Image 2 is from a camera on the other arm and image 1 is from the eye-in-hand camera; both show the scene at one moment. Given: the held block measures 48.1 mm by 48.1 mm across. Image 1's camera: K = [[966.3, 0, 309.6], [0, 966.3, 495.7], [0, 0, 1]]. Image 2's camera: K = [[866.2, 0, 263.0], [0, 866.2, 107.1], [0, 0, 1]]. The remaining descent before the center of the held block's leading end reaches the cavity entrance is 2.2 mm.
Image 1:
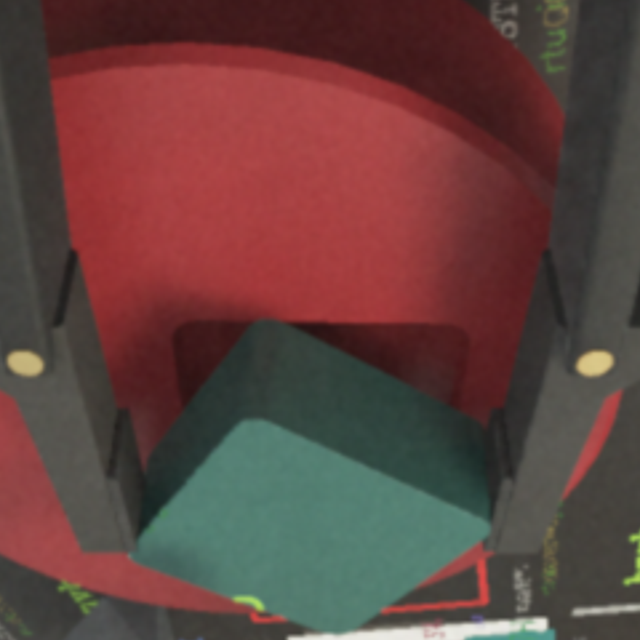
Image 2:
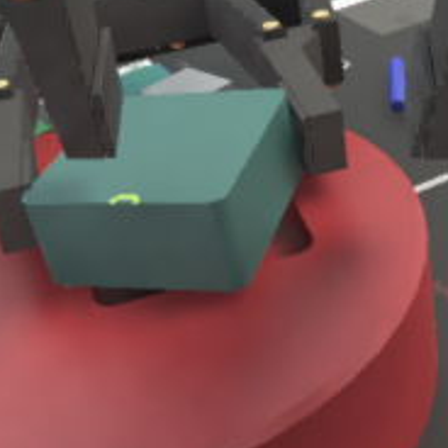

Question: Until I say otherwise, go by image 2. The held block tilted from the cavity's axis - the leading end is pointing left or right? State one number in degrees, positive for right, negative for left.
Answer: 3
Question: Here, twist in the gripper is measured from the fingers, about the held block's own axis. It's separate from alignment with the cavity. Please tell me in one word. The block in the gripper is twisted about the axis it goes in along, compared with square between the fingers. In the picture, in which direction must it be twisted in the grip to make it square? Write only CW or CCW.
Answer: CCW
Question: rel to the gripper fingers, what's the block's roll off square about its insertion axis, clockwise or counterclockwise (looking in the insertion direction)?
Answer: clockwise
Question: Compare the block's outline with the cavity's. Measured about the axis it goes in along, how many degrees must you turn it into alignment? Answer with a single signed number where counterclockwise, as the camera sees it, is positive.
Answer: +32 degrees
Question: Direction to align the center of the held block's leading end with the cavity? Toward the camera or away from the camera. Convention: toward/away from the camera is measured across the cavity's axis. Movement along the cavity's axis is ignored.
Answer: Away
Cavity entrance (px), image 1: [319, 422]
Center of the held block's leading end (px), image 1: [310, 446]
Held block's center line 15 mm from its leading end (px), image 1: [304, 510]
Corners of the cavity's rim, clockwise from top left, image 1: [167, 319], [474, 323], [441, 504], [196, 500]
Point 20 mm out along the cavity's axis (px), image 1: [318, 510]
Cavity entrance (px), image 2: [189, 219]
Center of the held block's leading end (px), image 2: [183, 222]
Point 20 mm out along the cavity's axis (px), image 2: [173, 148]
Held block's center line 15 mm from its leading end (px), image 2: [167, 169]
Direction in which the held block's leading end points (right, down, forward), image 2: [0.20, 0.88, 0.44]
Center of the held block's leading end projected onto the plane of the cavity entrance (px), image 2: [185, 230]
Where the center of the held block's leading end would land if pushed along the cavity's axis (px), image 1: [310, 437]
